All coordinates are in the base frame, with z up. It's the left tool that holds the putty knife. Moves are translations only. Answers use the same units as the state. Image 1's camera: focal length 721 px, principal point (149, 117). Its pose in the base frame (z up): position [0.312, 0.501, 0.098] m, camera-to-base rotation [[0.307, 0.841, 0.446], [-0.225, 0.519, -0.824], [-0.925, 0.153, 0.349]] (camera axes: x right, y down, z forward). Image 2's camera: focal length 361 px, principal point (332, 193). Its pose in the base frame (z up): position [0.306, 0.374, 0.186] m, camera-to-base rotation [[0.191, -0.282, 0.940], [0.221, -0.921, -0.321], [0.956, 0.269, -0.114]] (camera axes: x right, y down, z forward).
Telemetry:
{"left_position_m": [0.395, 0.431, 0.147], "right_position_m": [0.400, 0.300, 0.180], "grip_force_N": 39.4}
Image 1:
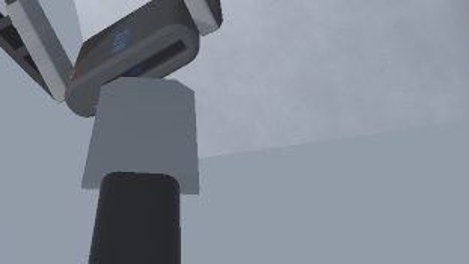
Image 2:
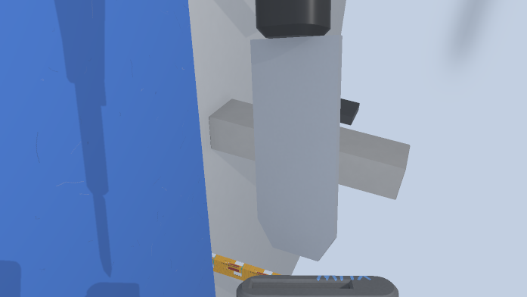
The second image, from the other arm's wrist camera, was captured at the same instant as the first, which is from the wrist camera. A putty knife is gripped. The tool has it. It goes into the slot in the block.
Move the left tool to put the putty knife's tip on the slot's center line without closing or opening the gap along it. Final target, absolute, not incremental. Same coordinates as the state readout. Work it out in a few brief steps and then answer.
Now at [0.395, 0.431, 0.147]
Move by [0.001, 0.000, 0.002]
x: 0.395 + 0.001 = 0.396
y: 0.431 + 0.000 = 0.431
z: 0.147 + 0.002 = 0.149
So: [0.396, 0.431, 0.149]

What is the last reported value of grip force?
39.4 N
